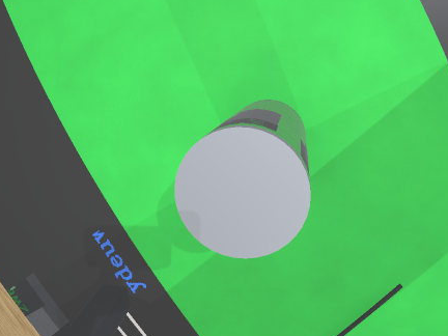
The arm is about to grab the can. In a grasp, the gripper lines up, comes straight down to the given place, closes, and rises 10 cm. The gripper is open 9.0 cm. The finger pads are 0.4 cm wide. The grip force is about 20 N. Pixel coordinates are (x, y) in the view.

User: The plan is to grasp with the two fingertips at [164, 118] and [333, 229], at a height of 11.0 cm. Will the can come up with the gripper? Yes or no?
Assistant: Yes
